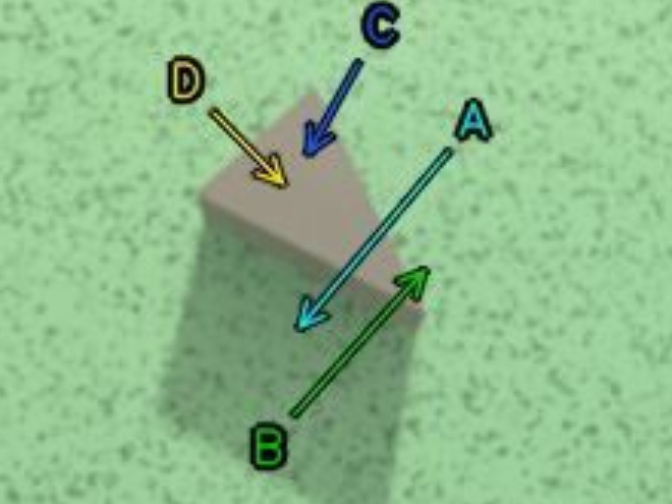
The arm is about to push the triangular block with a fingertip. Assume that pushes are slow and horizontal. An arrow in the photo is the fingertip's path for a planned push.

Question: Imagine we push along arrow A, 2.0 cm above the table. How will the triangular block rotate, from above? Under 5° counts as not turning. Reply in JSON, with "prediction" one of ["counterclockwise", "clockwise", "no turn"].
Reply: {"prediction": "clockwise"}
